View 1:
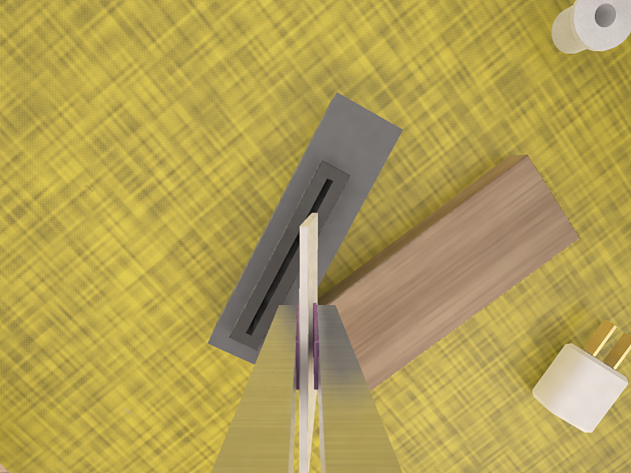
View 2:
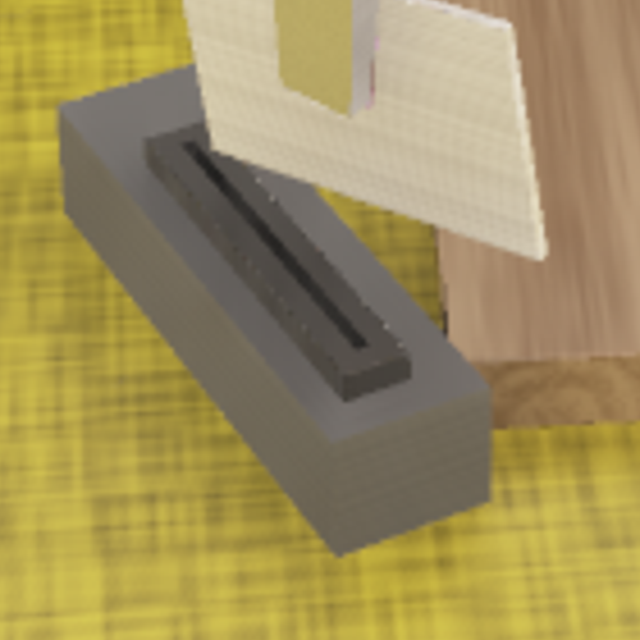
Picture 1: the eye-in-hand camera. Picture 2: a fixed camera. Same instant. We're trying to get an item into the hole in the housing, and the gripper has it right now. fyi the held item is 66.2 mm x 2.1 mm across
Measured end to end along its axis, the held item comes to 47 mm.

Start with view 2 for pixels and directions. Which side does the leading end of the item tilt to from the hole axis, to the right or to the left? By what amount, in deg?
7° right
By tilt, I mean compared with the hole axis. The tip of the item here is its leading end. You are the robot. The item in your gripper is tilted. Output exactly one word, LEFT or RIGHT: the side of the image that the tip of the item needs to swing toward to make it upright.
LEFT
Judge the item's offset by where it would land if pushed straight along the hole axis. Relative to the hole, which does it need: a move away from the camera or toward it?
away
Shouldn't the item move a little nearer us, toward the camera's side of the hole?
No
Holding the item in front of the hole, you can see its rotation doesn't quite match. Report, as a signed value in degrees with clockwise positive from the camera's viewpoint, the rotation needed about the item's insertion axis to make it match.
+28 degrees
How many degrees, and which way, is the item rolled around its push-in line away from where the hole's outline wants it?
28° counterclockwise.
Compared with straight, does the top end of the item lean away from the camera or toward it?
toward
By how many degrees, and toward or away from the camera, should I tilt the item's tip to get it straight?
4 degrees, toward the camera.
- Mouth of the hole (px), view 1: (288,258)
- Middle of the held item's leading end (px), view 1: (314,304)
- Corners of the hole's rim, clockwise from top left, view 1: (326,178), (332,181), (252,334), (246,332)
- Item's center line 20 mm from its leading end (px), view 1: (310,323)
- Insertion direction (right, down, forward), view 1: [-0.07, -0.16, 0.99]
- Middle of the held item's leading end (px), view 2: (376,201)
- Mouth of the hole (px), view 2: (271,241)
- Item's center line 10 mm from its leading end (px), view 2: (368,154)
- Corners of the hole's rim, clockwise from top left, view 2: (181,145), (194,141), (368,344), (355,348)
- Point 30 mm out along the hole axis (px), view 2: (264,89)
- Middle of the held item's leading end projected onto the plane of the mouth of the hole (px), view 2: (377,242)
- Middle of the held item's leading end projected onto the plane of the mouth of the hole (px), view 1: (312,297)
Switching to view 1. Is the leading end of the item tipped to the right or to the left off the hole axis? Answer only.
Right
